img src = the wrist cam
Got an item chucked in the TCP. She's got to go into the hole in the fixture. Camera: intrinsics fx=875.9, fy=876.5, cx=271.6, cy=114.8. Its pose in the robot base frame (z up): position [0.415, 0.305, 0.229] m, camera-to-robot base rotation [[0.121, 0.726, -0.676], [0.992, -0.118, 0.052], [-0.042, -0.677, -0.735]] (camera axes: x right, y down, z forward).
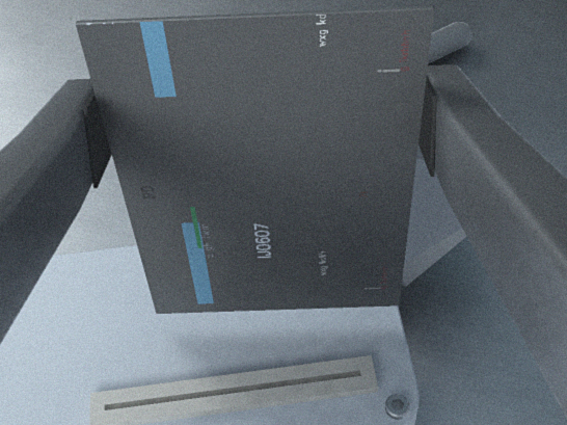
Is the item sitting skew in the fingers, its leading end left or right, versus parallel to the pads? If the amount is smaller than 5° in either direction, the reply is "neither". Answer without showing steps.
neither

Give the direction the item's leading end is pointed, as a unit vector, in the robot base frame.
[0.00, 0.00, -1.00]

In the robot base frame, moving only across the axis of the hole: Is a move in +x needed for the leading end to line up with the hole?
yes

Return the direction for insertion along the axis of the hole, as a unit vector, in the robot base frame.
[0.00, 0.00, -1.00]

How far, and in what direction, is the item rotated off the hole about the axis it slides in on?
6.3 degrees clockwise

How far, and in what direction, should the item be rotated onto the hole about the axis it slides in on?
6.3 degrees counterclockwise

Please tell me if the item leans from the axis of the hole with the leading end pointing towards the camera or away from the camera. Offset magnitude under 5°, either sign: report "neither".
neither

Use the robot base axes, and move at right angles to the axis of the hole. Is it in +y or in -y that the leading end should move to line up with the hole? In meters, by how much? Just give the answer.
0.0115 m -y

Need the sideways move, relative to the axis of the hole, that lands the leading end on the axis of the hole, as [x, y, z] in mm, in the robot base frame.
[16.6, -11.5, 0.0]

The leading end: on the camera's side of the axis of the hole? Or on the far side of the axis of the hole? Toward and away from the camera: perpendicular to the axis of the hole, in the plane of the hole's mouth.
far side

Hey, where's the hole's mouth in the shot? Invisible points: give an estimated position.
[233, 390]

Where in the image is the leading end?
[277, 308]

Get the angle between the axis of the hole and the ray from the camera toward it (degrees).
25.7

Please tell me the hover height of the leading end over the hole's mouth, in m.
0.0023

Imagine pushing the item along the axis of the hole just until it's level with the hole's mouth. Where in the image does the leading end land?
[277, 314]
